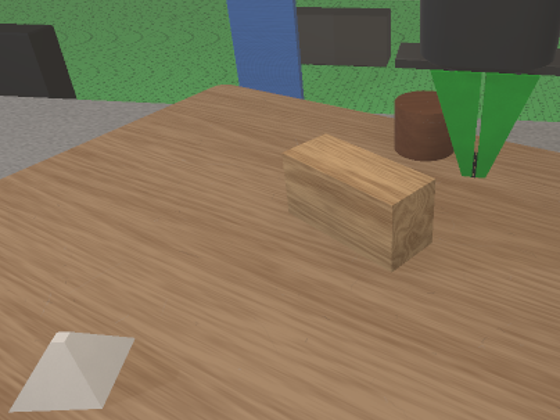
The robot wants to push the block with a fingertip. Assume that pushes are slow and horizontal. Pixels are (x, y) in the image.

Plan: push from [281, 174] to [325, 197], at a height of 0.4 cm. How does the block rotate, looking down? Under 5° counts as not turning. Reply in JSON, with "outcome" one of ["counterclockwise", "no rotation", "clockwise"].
{"outcome": "no rotation"}
